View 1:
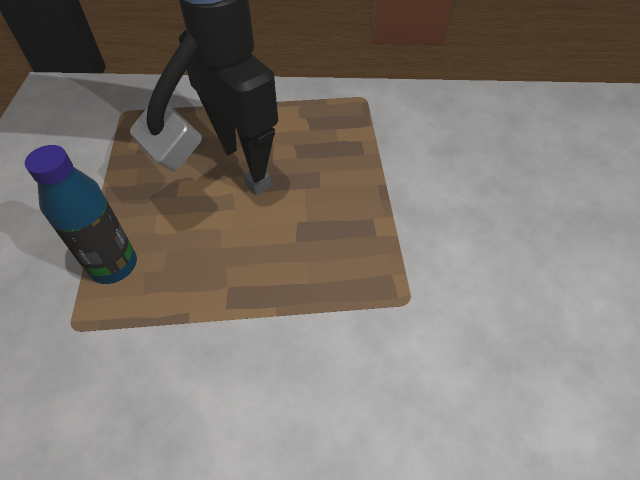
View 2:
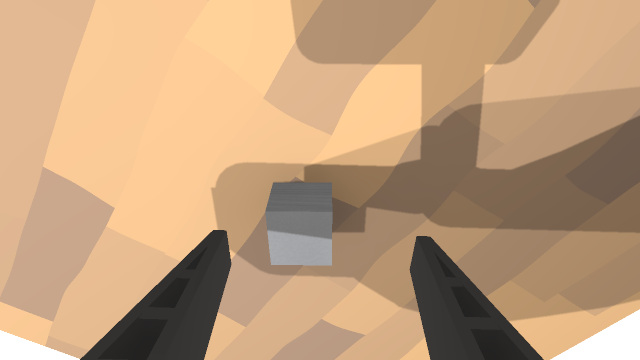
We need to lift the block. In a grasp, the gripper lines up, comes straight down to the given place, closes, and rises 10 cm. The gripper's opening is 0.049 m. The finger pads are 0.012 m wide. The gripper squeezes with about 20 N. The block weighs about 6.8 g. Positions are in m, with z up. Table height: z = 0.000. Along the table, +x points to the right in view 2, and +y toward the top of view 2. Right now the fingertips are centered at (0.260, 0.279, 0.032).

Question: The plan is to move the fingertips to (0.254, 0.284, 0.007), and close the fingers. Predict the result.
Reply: It's held firmly, and lifts cleanly.

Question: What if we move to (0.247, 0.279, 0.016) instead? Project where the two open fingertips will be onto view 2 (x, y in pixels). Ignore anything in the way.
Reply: (201, 212) and (361, 216)

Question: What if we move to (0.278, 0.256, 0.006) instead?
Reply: (304, 248) and (439, 252)

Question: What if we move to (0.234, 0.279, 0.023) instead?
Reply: (148, 226) and (317, 231)

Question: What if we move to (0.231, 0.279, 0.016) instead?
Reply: (149, 211) and (308, 216)

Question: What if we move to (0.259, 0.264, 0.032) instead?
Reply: (233, 286) and (403, 291)
